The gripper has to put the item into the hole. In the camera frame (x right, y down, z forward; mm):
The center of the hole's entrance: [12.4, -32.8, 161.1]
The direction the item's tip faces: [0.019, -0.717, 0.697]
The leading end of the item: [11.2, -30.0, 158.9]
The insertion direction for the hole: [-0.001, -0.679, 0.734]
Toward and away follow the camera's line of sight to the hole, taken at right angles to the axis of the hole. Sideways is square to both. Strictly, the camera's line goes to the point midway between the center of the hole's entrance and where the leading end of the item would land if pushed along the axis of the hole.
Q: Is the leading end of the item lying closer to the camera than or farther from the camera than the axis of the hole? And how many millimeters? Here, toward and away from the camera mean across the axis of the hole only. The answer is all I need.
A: Farther, 0.4 mm
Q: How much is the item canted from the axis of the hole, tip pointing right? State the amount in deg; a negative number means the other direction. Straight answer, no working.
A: +2
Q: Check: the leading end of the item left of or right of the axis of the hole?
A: Left
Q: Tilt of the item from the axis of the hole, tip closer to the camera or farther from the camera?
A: Closer
